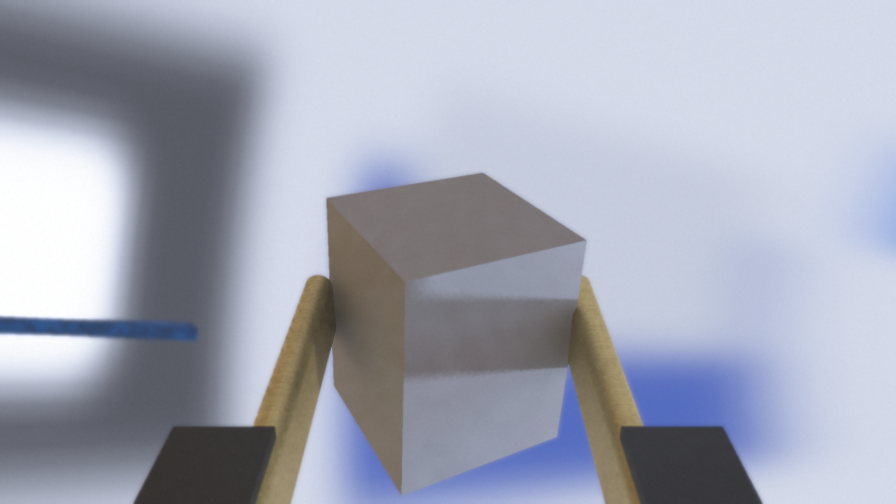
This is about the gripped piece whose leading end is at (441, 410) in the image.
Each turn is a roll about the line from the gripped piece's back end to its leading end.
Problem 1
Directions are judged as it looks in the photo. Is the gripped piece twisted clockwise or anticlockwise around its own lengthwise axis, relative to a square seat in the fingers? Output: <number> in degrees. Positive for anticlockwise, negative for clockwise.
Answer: 29
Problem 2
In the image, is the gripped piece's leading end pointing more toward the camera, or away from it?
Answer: Away
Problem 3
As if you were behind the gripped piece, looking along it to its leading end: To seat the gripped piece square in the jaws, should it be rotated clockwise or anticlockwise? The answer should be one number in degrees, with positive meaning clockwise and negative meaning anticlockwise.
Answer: 29
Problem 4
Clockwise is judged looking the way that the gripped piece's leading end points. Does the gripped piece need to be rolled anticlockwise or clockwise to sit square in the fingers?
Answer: Clockwise
